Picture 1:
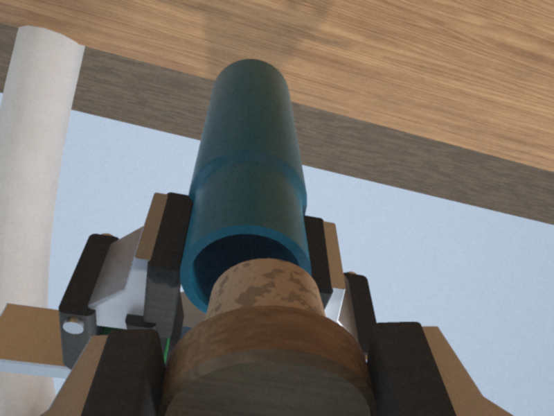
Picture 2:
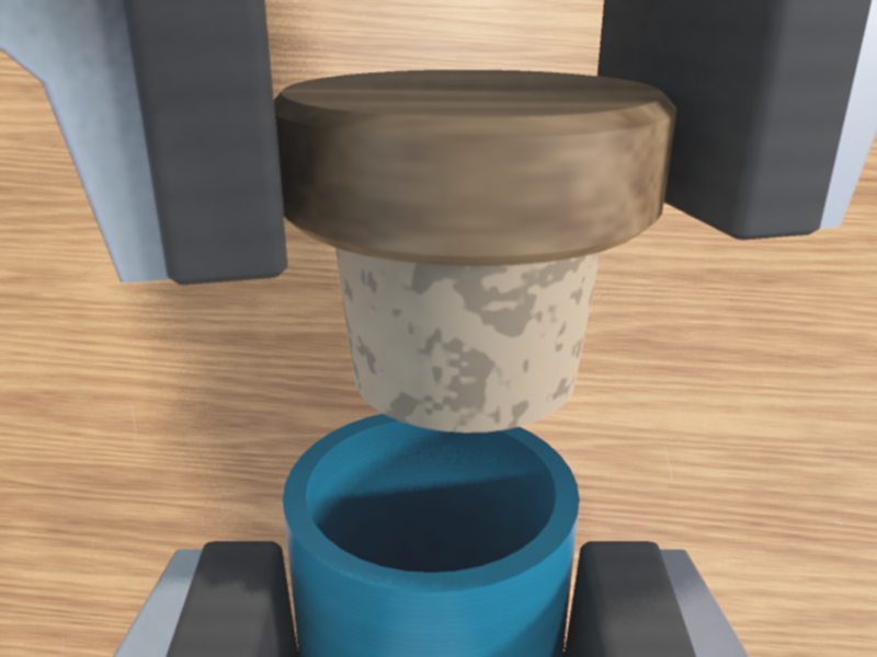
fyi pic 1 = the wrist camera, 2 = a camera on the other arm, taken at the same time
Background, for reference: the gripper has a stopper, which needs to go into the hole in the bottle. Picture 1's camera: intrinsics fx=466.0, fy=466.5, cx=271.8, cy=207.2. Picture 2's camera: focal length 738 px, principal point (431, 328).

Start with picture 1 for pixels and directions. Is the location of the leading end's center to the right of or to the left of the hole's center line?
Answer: Right
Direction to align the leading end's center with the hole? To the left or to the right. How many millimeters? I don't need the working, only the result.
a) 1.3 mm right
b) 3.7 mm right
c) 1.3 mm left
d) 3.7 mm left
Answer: d
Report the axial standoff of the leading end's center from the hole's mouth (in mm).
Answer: 9.3
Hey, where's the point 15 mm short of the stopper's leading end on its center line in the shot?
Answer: (266, 370)
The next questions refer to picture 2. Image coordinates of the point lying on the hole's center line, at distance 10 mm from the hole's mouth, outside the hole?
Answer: (431, 386)
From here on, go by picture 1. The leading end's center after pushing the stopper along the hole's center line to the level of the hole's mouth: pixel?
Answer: (264, 266)
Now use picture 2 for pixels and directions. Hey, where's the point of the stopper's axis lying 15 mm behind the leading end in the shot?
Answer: (467, 208)
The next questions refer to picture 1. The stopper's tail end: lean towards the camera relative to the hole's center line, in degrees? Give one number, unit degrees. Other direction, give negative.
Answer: 0
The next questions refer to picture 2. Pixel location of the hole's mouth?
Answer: (431, 483)
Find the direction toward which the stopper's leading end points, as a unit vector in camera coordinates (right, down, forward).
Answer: [0.00, 0.91, 0.42]
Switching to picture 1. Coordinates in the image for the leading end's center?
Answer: (265, 300)
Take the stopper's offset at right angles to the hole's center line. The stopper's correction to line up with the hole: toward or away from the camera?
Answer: Away
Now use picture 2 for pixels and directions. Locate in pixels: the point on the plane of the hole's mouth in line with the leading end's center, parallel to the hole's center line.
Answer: (462, 459)
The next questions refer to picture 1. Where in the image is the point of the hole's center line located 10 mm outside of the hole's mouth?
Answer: (245, 315)
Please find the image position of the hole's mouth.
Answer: (246, 278)
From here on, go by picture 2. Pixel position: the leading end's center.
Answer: (464, 372)
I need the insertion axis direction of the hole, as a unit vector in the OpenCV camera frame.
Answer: [0.00, 0.91, 0.42]
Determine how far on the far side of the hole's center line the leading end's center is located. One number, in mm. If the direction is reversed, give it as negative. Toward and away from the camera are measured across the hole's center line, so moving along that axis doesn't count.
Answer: 3.9
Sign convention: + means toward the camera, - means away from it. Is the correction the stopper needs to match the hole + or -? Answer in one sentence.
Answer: The correction is +.
